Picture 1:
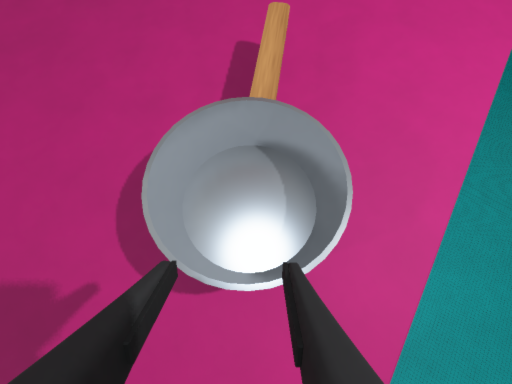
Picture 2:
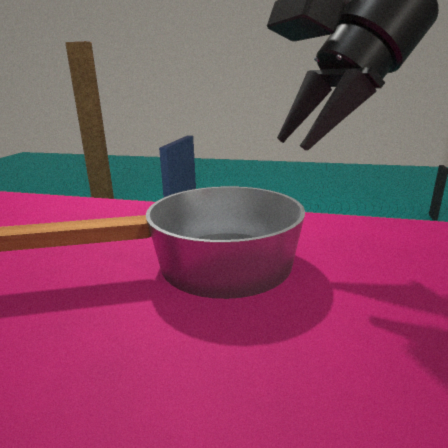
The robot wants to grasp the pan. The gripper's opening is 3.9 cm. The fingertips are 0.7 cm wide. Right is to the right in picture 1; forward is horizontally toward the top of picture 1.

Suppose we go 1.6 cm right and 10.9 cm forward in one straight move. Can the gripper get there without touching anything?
Yes.
